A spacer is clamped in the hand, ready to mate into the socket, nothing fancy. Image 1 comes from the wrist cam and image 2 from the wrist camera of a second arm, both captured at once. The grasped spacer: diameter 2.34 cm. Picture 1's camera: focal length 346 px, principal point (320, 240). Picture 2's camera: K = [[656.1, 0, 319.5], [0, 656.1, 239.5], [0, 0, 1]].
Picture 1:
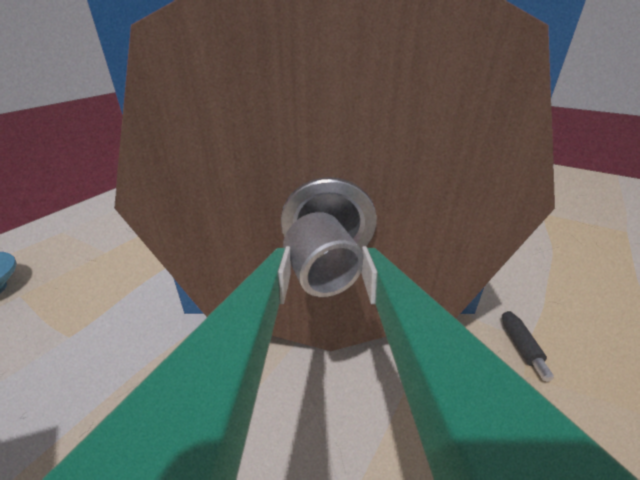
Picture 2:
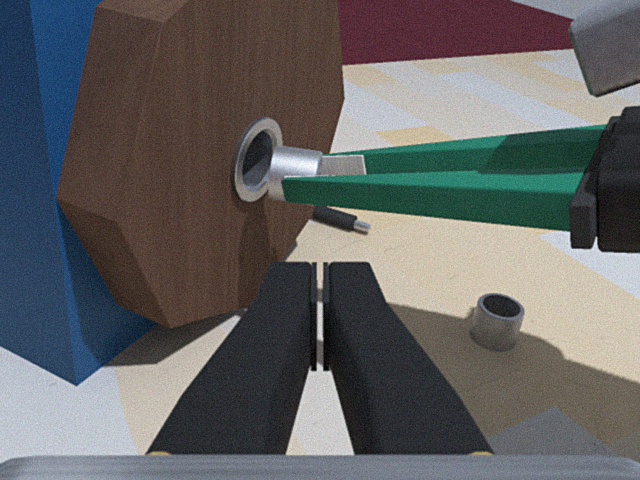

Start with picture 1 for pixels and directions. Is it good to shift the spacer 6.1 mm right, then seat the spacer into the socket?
Not yet. Swing the spacer's rear end 21° left, pivoting on its leading end. Then make that move, and guide it straight in.

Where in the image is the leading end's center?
(313, 239)

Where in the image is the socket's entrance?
(328, 224)

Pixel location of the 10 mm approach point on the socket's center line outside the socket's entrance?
(329, 238)

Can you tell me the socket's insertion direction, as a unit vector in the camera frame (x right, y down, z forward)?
[0.00, -0.56, 0.83]

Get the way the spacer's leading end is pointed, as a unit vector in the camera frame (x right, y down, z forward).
[-0.36, -0.53, 0.76]

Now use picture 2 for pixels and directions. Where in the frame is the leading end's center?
(273, 172)

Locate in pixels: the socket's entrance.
(260, 160)

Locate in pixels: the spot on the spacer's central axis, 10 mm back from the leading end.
(296, 175)

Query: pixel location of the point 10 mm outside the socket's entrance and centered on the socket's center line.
(279, 166)

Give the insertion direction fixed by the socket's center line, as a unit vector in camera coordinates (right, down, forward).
[-0.88, -0.31, 0.36]

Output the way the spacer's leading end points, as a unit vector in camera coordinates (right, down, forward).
[-0.99, -0.15, 0.05]

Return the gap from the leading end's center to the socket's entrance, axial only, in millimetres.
10.6 mm

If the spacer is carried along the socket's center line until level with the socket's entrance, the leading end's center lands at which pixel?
(252, 165)

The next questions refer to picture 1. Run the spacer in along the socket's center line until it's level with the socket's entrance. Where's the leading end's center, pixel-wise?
(313, 225)
